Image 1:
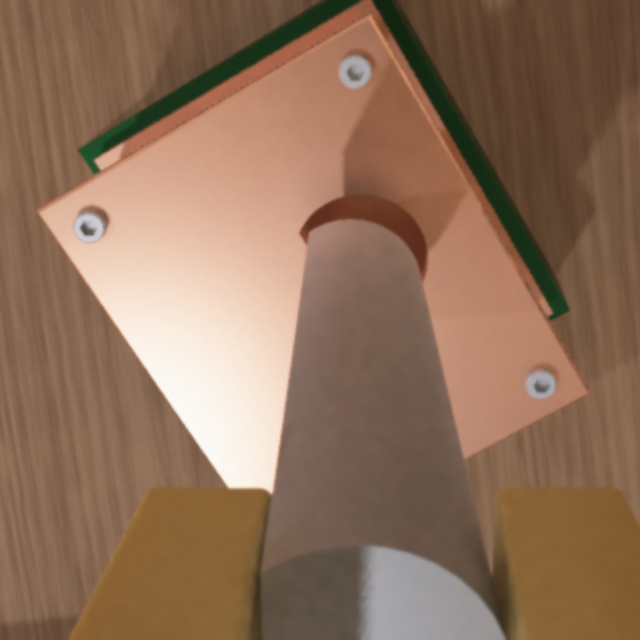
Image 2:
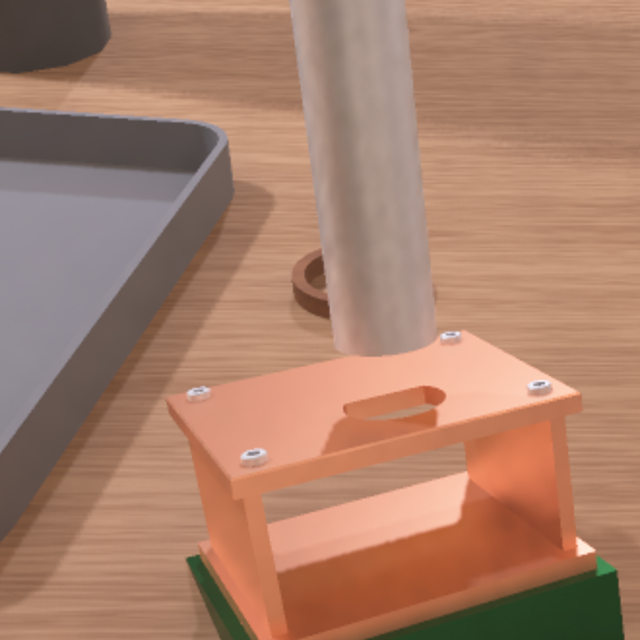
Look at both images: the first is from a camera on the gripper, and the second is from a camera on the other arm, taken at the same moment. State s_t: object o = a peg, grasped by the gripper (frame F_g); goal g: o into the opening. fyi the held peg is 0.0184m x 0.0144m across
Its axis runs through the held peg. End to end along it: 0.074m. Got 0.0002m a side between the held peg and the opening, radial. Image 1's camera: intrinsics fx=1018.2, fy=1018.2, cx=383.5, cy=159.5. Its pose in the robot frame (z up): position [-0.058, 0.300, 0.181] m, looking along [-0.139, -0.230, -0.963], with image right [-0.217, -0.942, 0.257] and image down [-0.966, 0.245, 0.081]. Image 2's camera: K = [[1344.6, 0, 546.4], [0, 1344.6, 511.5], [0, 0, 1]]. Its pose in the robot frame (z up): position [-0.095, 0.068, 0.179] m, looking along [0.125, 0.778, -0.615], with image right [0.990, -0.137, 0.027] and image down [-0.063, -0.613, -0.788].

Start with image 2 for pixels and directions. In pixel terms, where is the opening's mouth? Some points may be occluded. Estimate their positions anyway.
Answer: x=394, y=401
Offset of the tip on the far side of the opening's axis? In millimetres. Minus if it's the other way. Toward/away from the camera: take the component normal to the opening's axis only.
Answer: 1.2
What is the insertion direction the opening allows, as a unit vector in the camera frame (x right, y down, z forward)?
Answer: [0.10, 0.91, 0.40]
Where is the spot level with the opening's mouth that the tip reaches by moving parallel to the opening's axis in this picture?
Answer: x=395, y=399
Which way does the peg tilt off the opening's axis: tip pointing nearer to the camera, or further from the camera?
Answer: Further
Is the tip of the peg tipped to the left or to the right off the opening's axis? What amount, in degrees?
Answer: Left, 2°
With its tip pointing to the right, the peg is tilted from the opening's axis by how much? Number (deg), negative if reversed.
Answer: -2
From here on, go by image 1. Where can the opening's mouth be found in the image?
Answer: x=360, y=259
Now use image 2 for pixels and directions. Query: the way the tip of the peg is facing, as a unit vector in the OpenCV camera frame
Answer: [0.06, 0.91, 0.42]
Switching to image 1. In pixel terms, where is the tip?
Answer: x=350, y=288
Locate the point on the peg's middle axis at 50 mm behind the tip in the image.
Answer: x=352, y=482
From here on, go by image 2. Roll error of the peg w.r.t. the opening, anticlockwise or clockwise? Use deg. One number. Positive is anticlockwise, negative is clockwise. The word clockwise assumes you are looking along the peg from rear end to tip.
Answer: -30
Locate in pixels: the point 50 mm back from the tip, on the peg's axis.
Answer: x=352, y=45
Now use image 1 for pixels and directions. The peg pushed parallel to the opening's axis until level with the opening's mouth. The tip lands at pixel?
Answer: x=351, y=260
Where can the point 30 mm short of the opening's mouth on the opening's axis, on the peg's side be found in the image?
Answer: x=359, y=346
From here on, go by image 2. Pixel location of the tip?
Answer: x=386, y=340
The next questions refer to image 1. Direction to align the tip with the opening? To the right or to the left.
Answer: Right
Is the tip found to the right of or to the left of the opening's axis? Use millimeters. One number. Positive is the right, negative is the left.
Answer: -1.2
